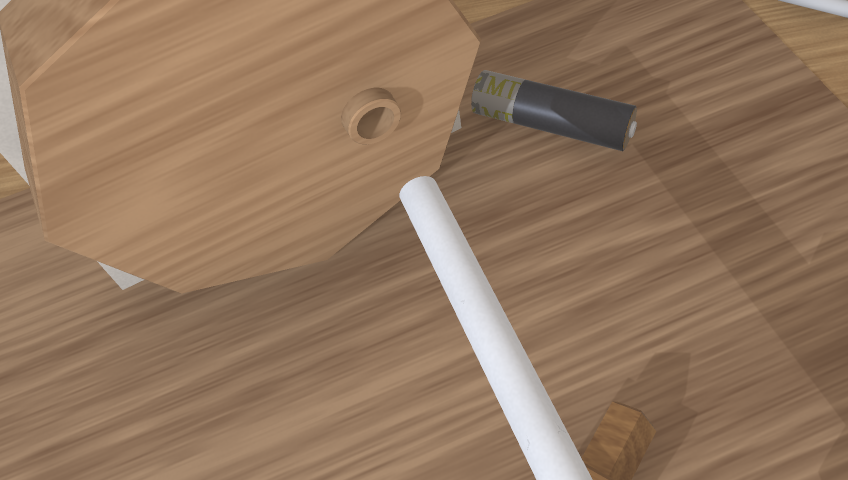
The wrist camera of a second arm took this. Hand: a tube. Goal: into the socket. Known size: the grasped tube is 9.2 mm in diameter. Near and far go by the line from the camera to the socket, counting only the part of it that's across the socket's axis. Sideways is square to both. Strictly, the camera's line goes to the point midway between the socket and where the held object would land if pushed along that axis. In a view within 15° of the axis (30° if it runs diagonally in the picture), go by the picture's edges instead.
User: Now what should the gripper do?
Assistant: Tilt the tube's back end 5° right, pivoting on its tip. Shift the tube 2 mm towards the camera. Then slide it straight in.
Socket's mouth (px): [375, 123]
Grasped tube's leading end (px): [417, 190]
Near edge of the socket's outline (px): [368, 111]
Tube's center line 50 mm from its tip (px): [508, 369]
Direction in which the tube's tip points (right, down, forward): [-0.37, -0.75, 0.55]
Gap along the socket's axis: 22 mm
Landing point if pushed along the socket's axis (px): [378, 129]
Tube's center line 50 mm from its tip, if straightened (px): [529, 360]
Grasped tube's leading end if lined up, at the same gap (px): [415, 184]
